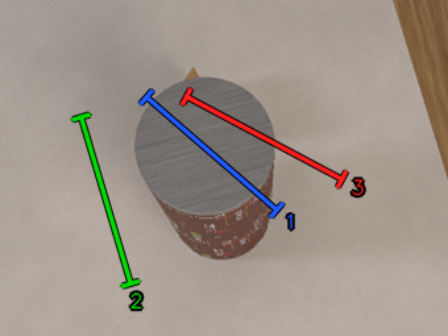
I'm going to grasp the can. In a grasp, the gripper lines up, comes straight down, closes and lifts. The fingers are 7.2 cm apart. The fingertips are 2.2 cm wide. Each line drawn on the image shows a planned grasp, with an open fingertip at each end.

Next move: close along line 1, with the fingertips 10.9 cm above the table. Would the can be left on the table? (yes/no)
no
